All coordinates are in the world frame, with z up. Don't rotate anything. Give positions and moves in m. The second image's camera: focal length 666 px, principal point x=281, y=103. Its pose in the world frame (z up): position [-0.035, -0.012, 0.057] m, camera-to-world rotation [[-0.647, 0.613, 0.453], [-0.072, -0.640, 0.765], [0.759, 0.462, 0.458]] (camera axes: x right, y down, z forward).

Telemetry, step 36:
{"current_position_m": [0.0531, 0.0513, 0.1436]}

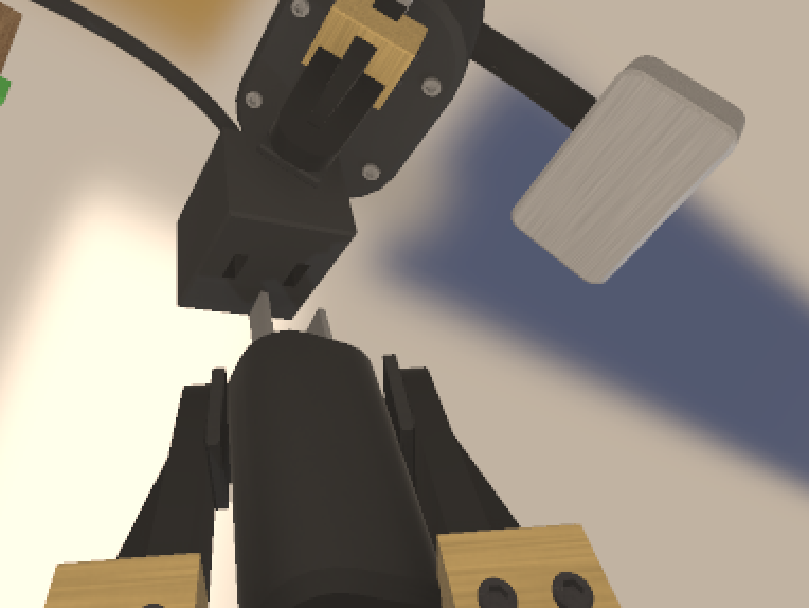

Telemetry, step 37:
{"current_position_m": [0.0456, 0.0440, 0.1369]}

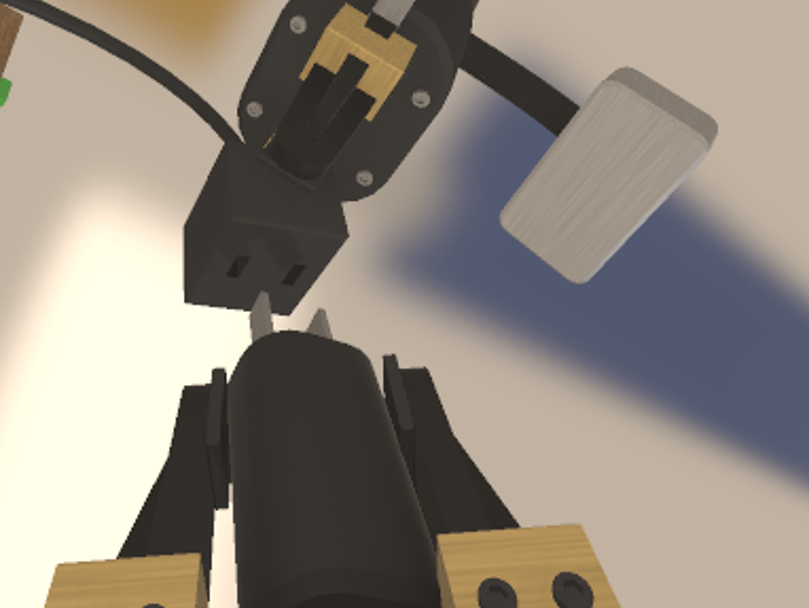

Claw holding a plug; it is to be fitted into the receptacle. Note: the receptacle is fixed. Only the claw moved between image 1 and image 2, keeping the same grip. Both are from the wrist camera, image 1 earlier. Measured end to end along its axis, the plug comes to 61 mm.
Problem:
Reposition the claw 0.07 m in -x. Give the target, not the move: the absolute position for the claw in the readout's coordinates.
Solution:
[-0.0244, 0.0440, 0.1369]
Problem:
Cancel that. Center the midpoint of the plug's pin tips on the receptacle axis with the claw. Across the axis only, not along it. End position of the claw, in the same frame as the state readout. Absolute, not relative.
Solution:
[0.0466, 0.0438, 0.1333]
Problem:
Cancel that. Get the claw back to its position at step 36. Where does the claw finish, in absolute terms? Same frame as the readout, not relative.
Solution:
[0.0531, 0.0513, 0.1436]
